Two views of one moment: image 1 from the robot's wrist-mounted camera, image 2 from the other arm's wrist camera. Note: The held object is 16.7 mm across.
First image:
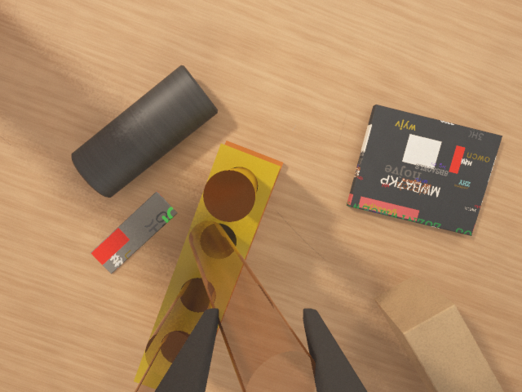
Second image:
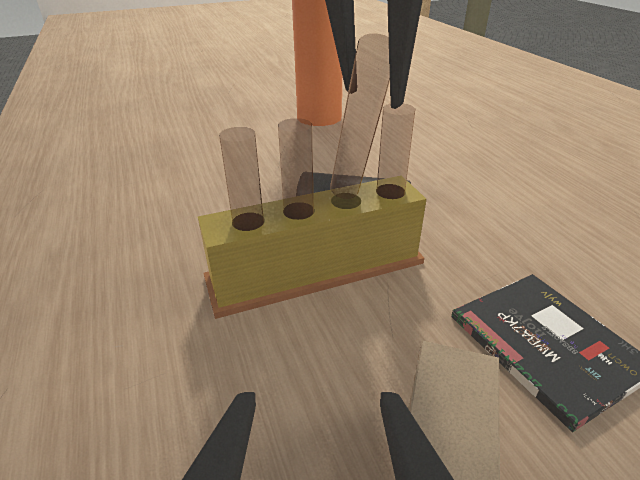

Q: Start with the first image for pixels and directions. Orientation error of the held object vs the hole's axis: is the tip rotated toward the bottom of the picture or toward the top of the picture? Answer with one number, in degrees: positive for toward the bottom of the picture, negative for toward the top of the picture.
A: -8
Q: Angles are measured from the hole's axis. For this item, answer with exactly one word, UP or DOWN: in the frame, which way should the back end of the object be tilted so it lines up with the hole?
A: UP
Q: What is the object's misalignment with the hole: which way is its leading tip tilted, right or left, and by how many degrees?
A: Left, 19 degrees
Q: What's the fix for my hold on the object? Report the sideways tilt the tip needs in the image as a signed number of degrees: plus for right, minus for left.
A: 19°
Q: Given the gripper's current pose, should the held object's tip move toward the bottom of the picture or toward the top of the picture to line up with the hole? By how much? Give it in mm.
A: Down, 3.0 mm
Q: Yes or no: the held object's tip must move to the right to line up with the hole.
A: Yes
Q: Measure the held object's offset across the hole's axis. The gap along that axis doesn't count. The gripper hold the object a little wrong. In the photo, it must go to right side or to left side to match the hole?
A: Right side
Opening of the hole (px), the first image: (218, 241)
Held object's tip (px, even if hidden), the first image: (207, 237)
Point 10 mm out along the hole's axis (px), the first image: (215, 246)
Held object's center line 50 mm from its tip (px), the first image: (234, 291)
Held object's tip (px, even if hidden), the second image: (344, 188)
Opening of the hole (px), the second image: (346, 200)
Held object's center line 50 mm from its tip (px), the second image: (360, 121)
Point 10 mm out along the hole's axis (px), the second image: (346, 185)
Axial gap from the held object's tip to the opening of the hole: 4.9 mm
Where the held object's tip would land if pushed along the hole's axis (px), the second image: (344, 195)
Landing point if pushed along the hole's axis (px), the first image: (208, 235)
